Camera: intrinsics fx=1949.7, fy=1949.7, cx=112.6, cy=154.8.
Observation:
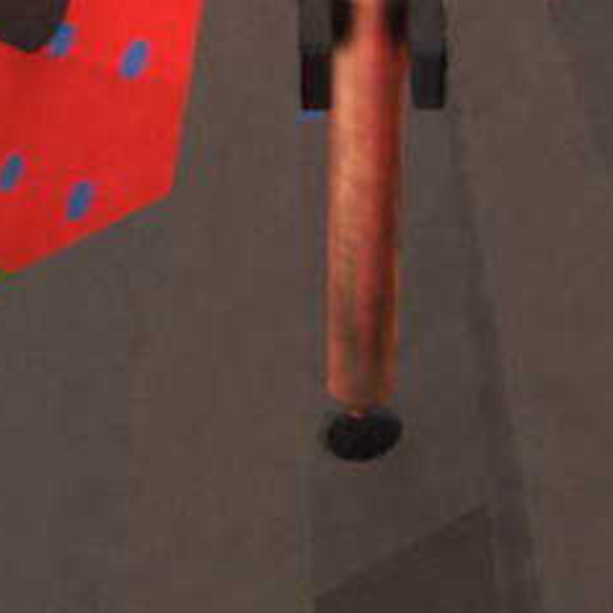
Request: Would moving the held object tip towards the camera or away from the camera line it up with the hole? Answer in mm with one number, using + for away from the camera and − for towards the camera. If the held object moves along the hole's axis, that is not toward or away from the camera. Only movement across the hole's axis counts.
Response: 0

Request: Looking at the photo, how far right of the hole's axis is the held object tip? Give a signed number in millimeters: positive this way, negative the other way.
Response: 0

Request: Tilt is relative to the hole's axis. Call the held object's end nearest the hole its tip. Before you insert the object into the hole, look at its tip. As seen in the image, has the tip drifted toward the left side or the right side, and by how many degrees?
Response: The left side, 13 degrees

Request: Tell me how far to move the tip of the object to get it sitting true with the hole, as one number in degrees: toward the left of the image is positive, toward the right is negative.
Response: -13°

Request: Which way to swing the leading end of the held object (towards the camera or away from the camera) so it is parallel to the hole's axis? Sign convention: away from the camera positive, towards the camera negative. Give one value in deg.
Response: -2

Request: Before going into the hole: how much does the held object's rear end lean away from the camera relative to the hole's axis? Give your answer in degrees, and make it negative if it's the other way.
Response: -2

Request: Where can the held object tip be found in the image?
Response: [361, 412]

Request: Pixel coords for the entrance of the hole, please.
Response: [362, 427]

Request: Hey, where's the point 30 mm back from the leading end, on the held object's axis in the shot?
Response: [366, 93]

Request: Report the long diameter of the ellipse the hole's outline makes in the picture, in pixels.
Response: 79 px

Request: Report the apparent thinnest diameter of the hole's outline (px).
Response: 54 px

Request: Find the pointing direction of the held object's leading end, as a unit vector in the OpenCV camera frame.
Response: [0.06, 0.81, 0.58]

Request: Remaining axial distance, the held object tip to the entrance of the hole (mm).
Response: 2 mm

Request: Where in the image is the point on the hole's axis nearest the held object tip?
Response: [357, 413]

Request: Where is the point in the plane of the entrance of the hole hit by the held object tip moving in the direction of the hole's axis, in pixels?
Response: [365, 426]
